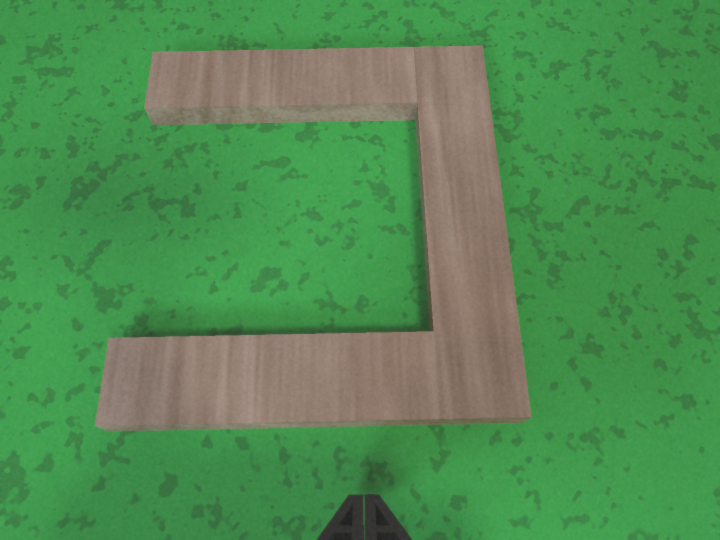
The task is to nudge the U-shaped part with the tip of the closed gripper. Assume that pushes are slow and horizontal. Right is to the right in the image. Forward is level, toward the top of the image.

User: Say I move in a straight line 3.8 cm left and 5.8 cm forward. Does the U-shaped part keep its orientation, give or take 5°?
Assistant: No

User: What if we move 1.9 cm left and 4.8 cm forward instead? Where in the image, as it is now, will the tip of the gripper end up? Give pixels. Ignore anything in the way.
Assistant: [306, 346]
